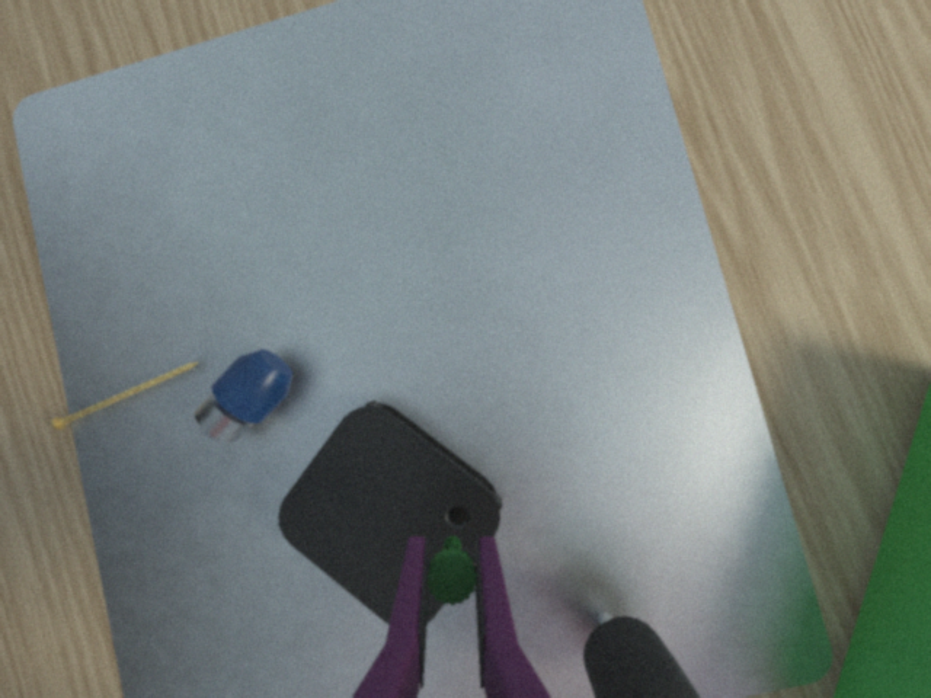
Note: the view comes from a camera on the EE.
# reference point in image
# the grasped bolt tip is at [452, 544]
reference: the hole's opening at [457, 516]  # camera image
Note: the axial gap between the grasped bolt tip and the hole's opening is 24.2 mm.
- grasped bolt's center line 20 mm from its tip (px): [451, 577]
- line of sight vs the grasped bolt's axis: 21°
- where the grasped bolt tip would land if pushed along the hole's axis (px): [457, 515]
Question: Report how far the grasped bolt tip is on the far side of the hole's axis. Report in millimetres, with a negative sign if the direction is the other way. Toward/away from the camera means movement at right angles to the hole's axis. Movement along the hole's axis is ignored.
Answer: 0
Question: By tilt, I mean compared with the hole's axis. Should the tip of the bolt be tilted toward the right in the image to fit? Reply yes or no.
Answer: yes
